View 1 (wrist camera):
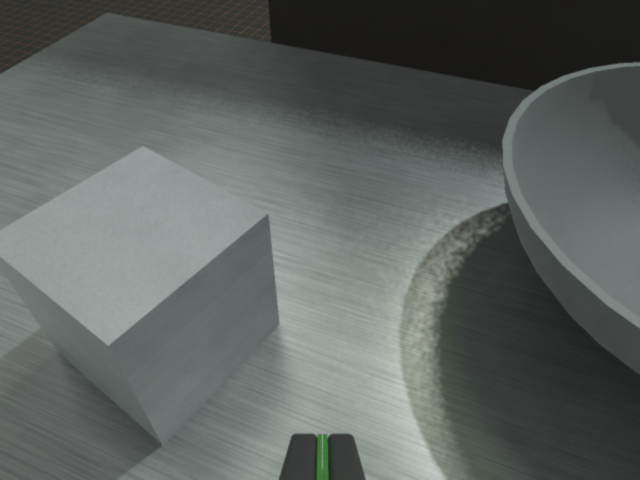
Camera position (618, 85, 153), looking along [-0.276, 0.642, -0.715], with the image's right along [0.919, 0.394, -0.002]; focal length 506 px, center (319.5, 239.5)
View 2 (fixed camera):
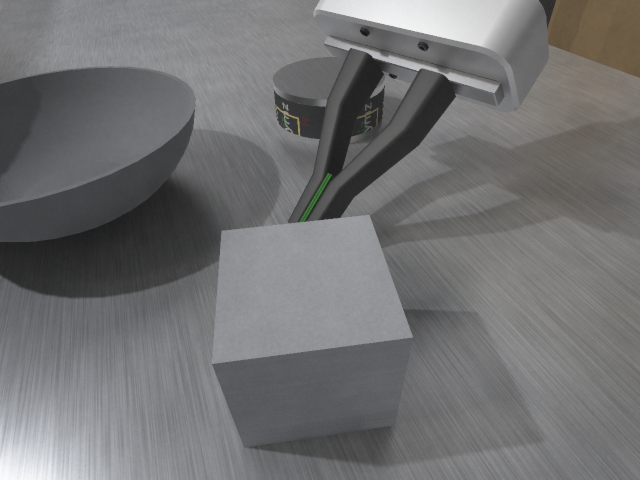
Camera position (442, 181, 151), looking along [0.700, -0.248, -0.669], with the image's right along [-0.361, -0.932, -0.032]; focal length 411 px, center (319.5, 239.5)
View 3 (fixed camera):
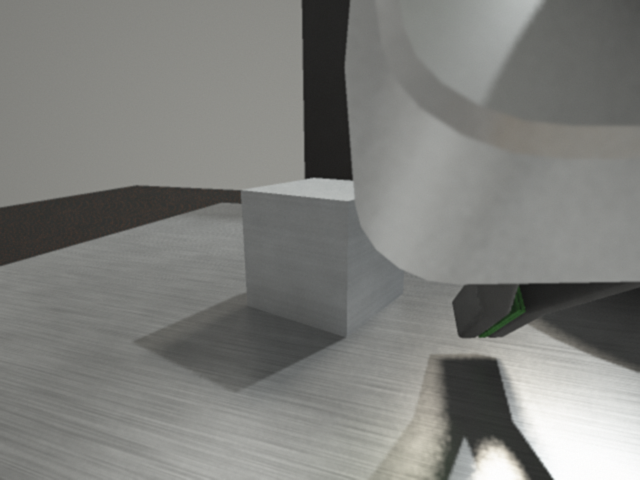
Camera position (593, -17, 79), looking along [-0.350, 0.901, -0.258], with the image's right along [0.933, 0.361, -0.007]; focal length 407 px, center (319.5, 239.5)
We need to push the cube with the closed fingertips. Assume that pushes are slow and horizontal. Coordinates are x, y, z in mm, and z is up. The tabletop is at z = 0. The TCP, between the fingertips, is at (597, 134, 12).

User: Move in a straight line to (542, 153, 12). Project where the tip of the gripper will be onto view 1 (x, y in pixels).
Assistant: (189, 339)

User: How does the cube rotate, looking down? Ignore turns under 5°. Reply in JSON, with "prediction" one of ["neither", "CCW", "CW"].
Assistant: {"prediction": "neither"}
